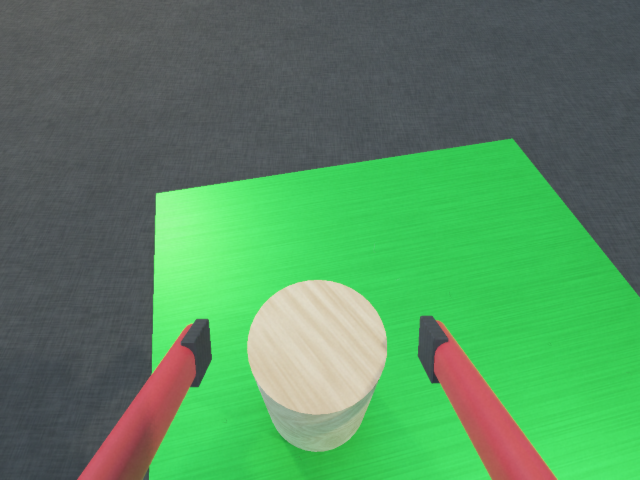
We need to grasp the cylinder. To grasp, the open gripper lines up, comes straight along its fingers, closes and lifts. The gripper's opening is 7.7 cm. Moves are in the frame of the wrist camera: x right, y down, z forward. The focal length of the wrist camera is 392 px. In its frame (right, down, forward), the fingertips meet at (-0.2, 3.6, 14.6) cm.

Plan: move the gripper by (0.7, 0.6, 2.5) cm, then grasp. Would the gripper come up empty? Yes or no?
No
